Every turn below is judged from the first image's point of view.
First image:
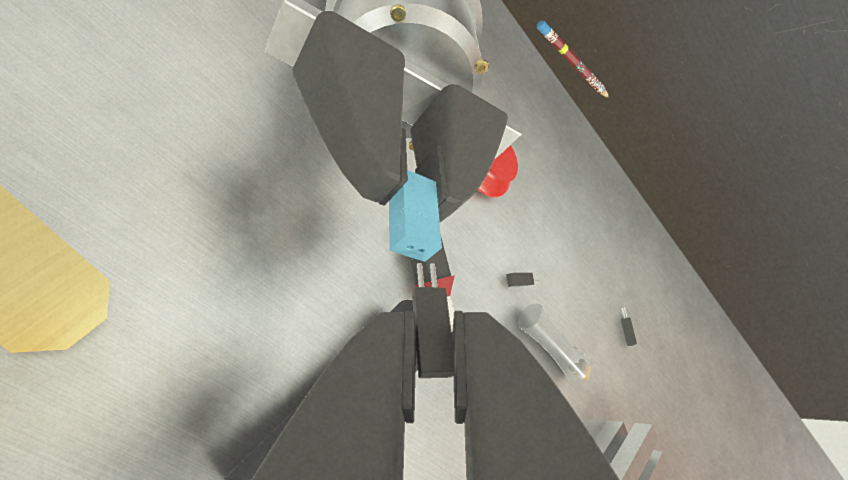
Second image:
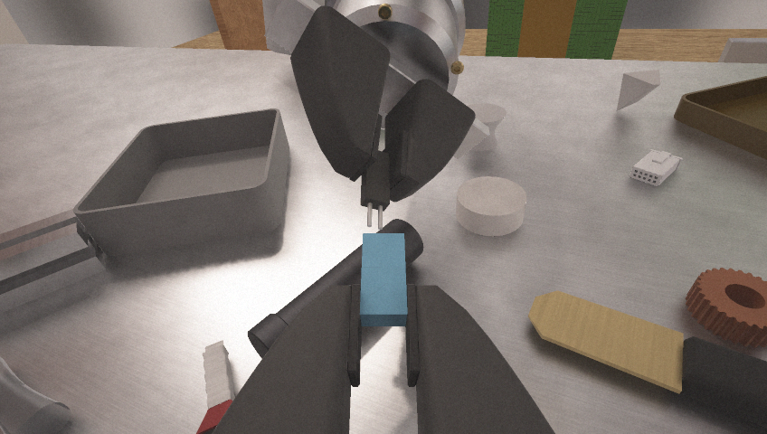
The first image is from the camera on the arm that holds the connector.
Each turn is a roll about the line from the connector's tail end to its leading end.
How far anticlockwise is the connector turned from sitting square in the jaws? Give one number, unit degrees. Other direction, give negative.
-11
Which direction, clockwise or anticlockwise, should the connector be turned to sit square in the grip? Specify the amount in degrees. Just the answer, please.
Anticlockwise, 11 deg
